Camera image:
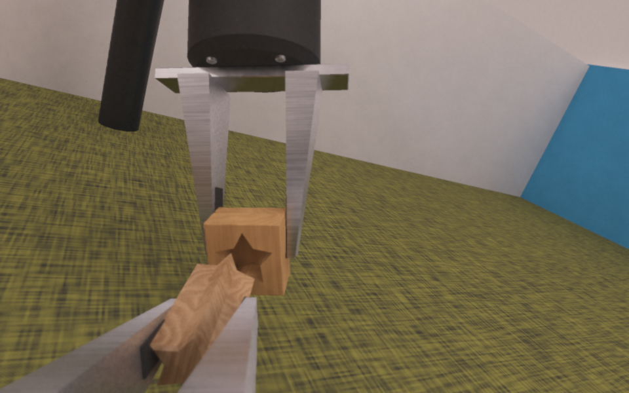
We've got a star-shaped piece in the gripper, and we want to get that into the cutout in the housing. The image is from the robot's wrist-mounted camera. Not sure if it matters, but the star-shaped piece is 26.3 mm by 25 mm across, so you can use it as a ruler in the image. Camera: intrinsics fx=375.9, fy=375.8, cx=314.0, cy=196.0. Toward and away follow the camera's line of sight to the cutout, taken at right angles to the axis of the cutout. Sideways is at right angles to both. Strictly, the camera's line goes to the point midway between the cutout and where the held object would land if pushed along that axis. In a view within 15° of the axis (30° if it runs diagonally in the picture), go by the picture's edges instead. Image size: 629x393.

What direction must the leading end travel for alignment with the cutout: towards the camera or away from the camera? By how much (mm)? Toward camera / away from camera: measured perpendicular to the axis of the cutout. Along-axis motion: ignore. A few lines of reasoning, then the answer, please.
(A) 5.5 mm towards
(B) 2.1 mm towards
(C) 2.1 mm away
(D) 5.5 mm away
Leading end at (224, 278), cutout at (244, 260)
Gap along the axis ≈ 11.9 mm
Pushed straight in, it lands at (231, 265)
Its miss has a component of 10.0 px away from the camera
Scale that way ≈ 1.81 px/mm
Offset = 10.0 / 1.81 = 5.5 mm
Final answer: A
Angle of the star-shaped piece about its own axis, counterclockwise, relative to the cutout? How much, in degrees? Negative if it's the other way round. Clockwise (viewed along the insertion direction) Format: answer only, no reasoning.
-18
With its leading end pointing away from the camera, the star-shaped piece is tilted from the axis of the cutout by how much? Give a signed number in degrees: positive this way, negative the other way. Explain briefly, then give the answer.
Leading end at (224, 278)
50 mm back along its center line: (191, 355)
If it were straight, that would be at (178, 356)
The difference has a component of 5.6 px towards the camera
At about 2.39 px/mm, that's 5.6 / 2.39 = 2.3 mm
Its back end leans asin(2.3 / 50) = 3° that way, so its leading end points away from the camera
Final answer: 3
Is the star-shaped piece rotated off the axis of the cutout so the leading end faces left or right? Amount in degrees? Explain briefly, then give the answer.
Leading end at (224, 278)
50 mm back along its center line: (191, 355)
If it were straight, that would be at (178, 356)
The difference has a component of 11.1 px right
At about 3.05 px/mm, that's 11.1 / 3.05 = 3.6 mm
Its back end leans asin(3.6 / 50) = 4° that way, so its leading end points left
Final answer: 4° left
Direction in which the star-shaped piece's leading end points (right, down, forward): [-0.01, -0.30, 0.95]
